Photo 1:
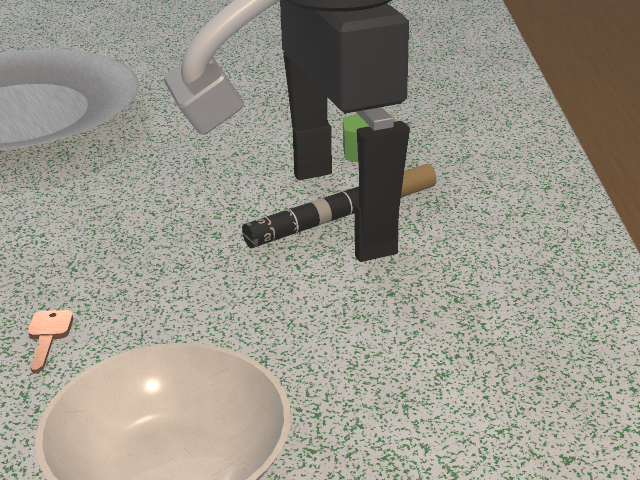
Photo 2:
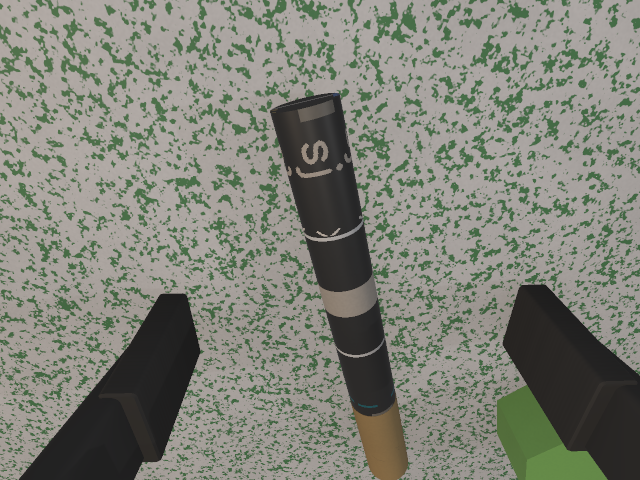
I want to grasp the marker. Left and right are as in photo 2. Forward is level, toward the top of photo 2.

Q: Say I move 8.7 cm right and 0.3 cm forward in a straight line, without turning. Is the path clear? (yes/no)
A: no
